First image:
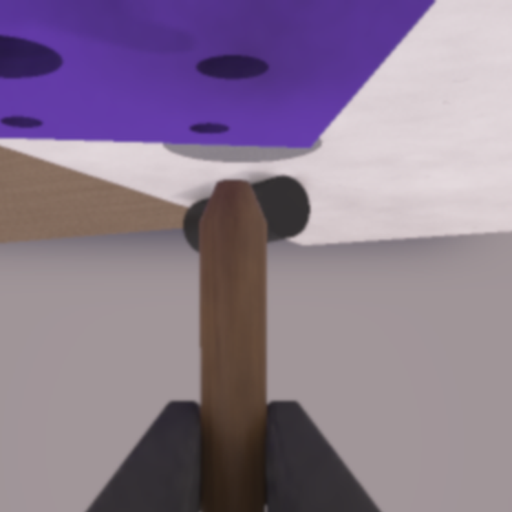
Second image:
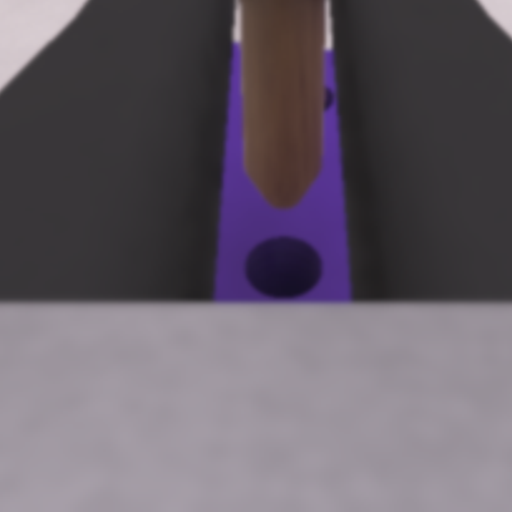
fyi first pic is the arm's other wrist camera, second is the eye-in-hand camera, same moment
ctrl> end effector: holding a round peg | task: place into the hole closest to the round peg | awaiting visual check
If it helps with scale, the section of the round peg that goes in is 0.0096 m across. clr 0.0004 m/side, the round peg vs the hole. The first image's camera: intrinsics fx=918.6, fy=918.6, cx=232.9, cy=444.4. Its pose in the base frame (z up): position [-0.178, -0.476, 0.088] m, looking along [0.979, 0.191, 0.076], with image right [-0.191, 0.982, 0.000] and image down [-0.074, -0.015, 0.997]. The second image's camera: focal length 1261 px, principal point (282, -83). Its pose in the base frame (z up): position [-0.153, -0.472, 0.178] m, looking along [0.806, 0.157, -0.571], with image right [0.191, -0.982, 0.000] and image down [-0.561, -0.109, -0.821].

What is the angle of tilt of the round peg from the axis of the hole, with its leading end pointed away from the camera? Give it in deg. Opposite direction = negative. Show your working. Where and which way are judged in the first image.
If it were straight, the round peg would be seen about 78° from end-on
It's seen about 78° from end-on
Its back end leans 78 - 78 = 0°
Answer: 0
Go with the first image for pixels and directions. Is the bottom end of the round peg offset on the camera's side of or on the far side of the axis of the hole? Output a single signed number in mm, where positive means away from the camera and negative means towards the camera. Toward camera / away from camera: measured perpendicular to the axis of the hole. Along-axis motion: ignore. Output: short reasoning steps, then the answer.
The first image: leading end at (232, 182), hole at (232, 67)
The second image: leading end at (283, 195), hole at (283, 266)
Let g be the gap along the axis, d the offset away from the first image's camera, and s the offset to the right in the first image
s ≈ 0.0 mm
In the first image it looks 15.1 mm out along the axis: 0.95 g + 0.31 d = 15.1
In the second image it looks 8.5 mm out along the axis: 0.64 g + 0.77 d = 8.5
Solving: g = 16.9 mm, d = -3.0 mm
Answer: -3.0
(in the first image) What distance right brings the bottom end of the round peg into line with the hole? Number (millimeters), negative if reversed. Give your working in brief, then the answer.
Leading end at (232, 182), hole at (232, 67)
Gap along the axis ≈ 16.8 mm
Pushed straight in, it lands at (232, 60)
Its miss has a component of 0.3 px right
Scale that way ≈ 7.02 px/mm
Offset = 0.3 / 7.02 = 0.0 mm
Answer: 0.0
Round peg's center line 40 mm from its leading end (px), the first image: (233, 462)
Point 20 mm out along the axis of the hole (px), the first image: (232, 208)
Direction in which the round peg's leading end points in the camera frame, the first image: [0.00, -1.00, -0.07]
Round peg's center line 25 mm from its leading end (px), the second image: (282, 41)
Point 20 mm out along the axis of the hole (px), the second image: (283, 160)
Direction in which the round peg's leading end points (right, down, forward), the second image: [0.00, 0.82, 0.57]
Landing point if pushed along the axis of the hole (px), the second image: (283, 284)
